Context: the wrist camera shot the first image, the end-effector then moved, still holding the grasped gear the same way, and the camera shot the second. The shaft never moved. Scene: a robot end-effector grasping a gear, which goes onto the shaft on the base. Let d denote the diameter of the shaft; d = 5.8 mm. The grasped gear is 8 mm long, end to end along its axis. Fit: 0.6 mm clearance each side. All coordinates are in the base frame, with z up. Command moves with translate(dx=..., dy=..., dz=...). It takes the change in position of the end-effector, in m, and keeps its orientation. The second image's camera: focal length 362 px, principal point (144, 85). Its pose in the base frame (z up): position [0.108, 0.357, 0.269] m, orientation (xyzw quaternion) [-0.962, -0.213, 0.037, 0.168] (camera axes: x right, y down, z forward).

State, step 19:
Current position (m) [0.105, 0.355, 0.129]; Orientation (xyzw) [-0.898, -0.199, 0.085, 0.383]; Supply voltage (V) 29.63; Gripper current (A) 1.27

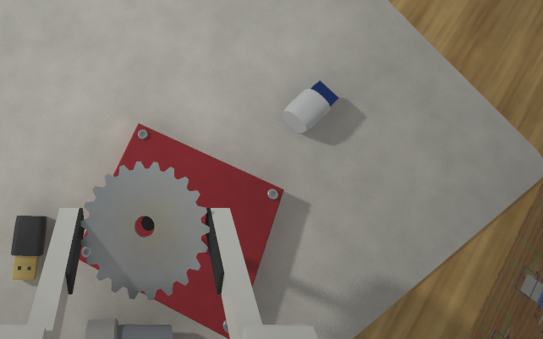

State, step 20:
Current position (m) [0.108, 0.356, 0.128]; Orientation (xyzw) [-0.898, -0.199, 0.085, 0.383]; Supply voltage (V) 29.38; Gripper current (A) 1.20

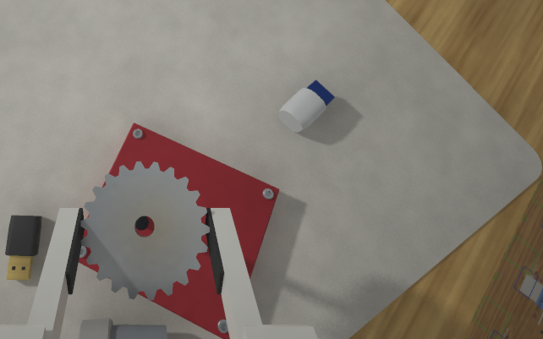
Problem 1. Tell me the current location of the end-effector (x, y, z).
[0.108, 0.356, 0.128]
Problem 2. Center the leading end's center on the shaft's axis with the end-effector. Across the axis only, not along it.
translate(dx=-0.002, dy=0.000, dz=0.000)
